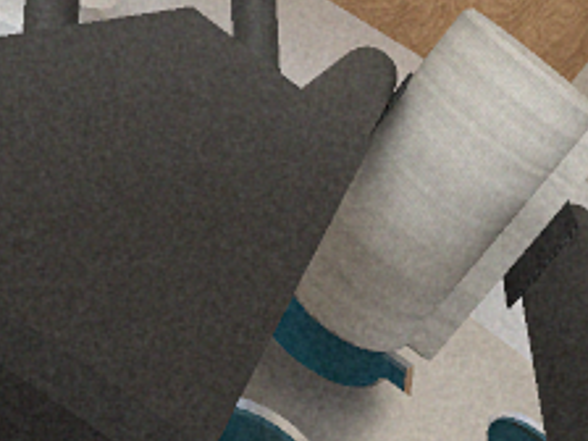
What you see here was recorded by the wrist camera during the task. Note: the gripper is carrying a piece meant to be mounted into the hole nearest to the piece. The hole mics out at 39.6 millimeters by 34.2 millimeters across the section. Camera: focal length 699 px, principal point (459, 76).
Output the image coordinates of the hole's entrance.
(324, 316)
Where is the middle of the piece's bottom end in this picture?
(344, 291)
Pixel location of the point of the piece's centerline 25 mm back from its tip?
(417, 202)
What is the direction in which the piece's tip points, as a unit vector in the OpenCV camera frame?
[-0.62, 0.77, 0.14]
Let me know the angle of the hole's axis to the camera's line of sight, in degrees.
61
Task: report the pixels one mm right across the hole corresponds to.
4.8
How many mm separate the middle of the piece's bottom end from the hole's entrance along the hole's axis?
7.2 mm
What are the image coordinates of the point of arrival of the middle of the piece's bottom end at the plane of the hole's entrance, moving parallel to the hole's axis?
(323, 316)
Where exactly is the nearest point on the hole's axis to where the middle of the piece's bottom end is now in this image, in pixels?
(344, 291)
